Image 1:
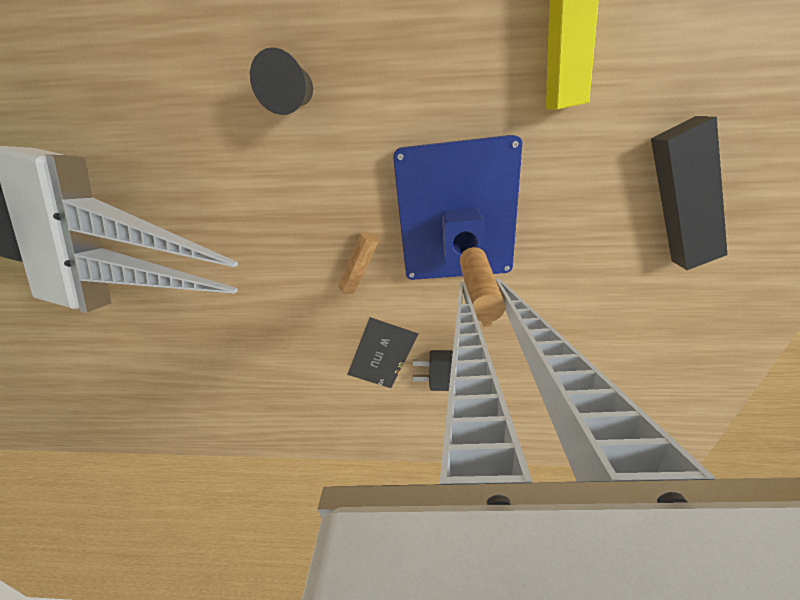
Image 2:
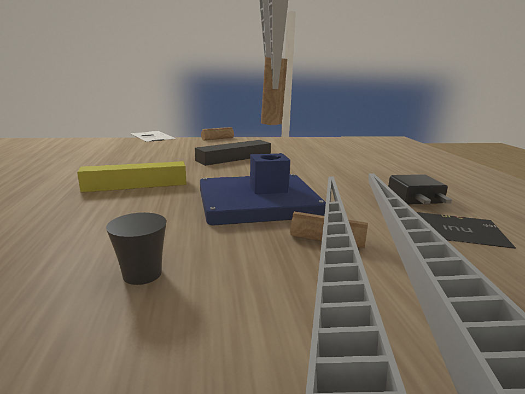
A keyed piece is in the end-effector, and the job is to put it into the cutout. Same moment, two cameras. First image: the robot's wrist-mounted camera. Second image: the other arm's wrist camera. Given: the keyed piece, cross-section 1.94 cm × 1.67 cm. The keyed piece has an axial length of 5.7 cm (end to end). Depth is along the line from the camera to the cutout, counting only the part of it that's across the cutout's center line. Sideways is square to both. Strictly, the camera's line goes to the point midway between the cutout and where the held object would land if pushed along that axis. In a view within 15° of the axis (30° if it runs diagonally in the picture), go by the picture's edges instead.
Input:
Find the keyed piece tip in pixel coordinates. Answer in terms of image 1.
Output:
(472, 259)

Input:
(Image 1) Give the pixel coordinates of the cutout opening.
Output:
(464, 243)

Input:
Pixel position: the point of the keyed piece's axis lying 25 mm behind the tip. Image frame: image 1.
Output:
(478, 278)

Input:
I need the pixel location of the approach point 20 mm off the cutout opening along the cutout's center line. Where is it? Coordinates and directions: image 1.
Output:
(468, 254)

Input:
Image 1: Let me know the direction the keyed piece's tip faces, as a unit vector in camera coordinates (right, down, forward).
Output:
[0.06, -0.54, 0.84]

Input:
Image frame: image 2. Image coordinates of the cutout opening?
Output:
(269, 157)

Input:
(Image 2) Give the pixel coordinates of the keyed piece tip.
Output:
(269, 123)

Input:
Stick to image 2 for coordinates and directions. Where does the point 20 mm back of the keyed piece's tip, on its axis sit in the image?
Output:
(271, 101)

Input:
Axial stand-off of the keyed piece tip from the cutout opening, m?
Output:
0.032 m

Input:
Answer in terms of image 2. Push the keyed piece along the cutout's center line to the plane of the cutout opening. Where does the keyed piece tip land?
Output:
(268, 156)

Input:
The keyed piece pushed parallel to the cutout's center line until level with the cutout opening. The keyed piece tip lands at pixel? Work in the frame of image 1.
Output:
(466, 242)

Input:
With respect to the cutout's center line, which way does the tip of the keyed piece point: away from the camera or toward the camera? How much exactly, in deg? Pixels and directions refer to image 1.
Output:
2° toward

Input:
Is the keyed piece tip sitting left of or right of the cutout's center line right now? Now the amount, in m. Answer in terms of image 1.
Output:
0.001 m right

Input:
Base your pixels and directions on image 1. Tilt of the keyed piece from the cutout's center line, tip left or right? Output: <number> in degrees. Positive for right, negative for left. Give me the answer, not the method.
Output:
1

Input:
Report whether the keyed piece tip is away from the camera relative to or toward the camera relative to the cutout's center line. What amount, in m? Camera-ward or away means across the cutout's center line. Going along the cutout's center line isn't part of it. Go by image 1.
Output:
0.000 m
